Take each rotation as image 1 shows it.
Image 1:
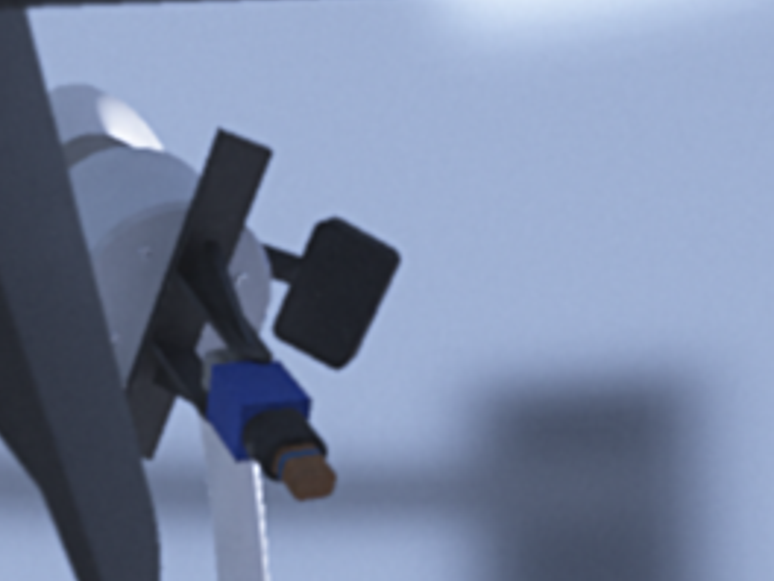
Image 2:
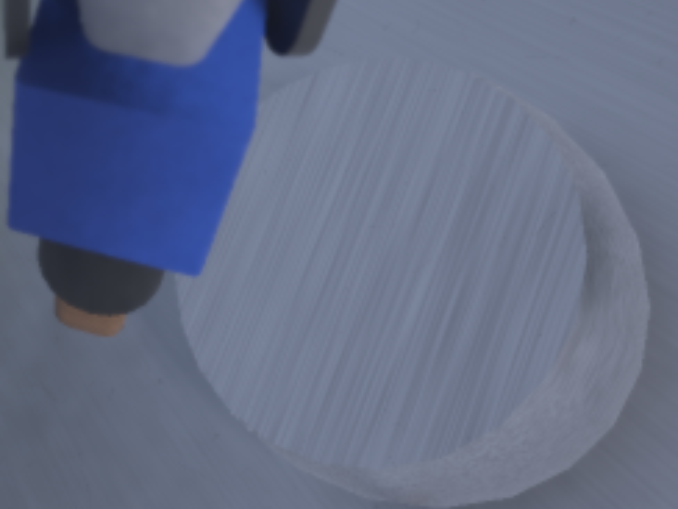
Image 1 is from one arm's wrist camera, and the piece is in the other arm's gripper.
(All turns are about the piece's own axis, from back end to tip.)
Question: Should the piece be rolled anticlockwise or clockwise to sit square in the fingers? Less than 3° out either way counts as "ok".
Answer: Clockwise
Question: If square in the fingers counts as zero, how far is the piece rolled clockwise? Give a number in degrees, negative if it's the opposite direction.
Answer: -16
